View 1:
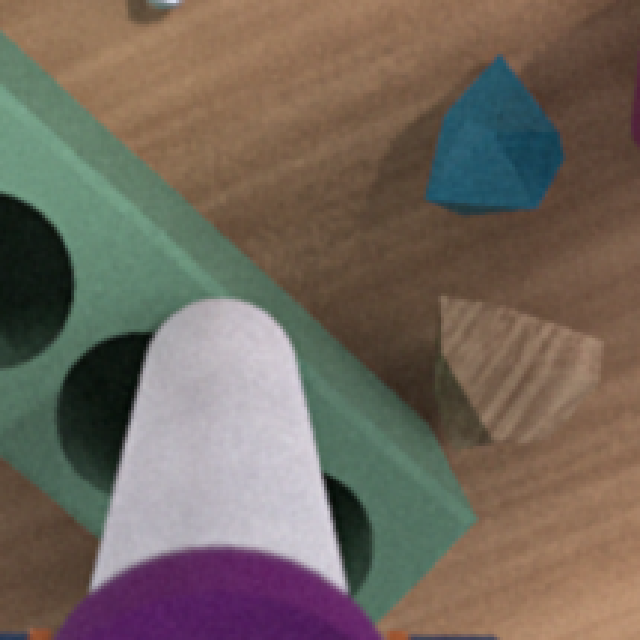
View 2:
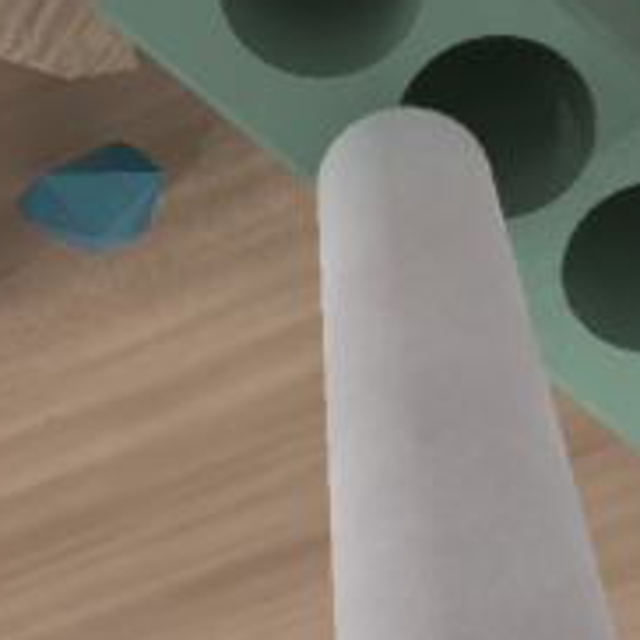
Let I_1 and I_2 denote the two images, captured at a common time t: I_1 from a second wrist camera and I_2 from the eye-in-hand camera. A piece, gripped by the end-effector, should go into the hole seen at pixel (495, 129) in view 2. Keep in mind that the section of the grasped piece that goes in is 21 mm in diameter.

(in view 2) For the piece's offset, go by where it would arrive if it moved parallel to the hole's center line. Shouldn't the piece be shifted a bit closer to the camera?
Yes
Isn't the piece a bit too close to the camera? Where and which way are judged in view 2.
No
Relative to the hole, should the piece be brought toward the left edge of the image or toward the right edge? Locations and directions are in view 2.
It should be brought toward the right edge.
